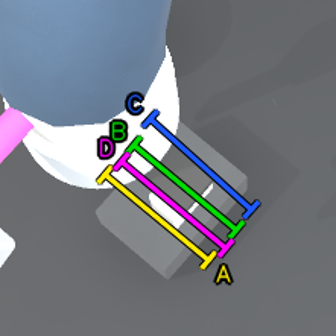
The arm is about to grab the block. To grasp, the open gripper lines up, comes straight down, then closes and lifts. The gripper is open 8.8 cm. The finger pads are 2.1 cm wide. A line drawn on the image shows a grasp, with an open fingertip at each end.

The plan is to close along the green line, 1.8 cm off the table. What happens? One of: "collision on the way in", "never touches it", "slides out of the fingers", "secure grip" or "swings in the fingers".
secure grip
